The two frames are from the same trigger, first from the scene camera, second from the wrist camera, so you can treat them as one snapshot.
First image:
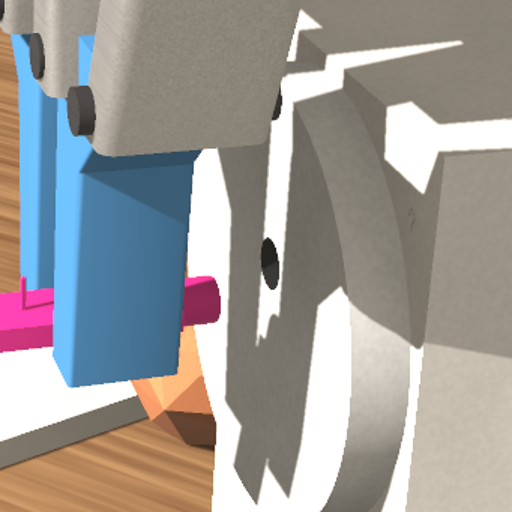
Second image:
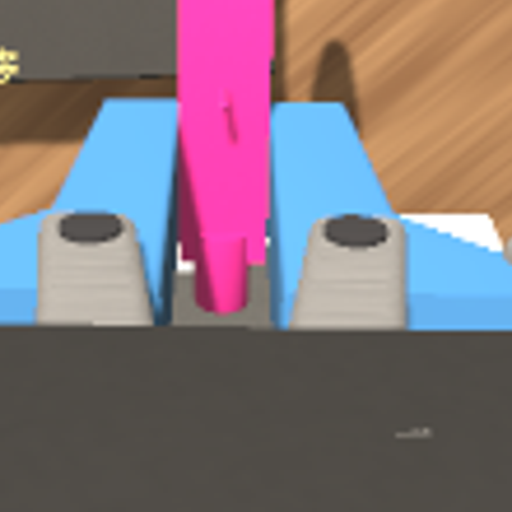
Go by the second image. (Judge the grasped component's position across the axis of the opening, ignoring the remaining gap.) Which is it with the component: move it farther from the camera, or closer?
Move it closer to the camera, 0.8 mm.
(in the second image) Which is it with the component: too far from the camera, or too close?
Too far from the camera, 0.8 mm.
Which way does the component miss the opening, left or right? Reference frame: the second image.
left
